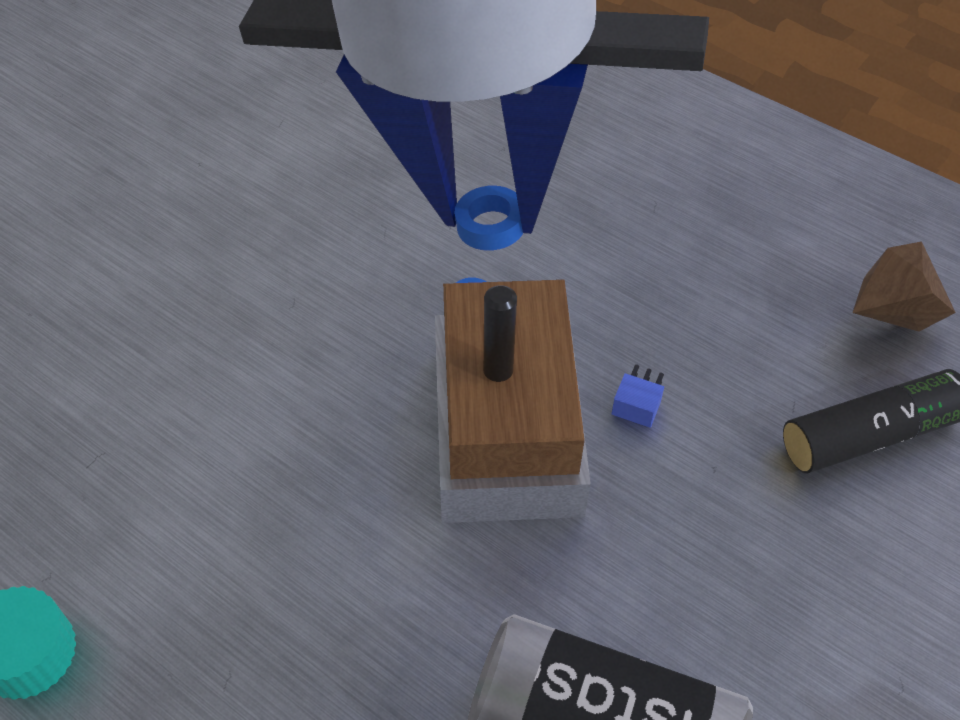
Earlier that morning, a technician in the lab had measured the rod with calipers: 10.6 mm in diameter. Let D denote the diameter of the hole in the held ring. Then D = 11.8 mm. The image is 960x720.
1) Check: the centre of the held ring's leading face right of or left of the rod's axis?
Left
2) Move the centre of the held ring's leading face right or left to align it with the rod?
Right
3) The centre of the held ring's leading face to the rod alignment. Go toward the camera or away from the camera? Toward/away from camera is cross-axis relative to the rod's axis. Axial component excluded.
Away
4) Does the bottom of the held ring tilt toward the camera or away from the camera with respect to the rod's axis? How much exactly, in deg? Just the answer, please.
2° toward
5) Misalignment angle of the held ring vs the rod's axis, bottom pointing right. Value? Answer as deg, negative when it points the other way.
5
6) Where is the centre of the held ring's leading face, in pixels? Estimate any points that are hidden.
[491, 226]
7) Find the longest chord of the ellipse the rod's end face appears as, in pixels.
23
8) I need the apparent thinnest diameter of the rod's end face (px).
18
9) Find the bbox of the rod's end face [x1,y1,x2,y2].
[489, 286, 512, 303]
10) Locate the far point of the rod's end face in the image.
[500, 285]
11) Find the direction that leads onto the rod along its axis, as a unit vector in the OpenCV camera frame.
[0.00, 0.59, 0.81]
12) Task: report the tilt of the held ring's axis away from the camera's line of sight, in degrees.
46
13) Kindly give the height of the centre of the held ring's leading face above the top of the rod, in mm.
44.0
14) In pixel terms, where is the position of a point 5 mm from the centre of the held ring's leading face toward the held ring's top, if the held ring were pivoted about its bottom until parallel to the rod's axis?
[491, 213]
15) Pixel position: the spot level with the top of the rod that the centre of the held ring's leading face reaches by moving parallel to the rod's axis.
[489, 323]
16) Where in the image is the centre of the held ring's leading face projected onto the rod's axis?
[503, 196]
